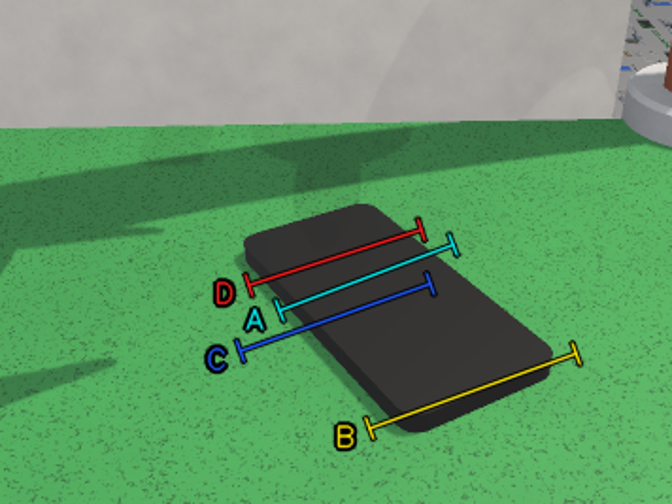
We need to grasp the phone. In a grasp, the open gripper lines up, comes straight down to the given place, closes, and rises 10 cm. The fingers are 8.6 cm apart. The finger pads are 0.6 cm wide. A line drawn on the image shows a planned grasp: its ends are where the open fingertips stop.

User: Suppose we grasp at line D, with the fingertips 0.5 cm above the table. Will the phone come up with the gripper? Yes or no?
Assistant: Yes
